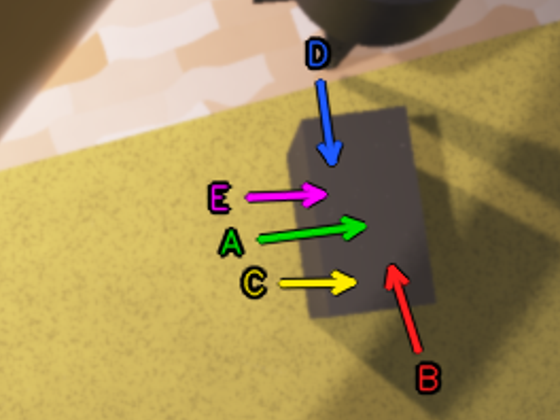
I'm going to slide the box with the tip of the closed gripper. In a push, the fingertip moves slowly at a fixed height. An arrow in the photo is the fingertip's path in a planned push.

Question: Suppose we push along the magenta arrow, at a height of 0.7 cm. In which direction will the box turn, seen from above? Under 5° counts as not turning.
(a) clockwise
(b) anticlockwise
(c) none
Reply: a
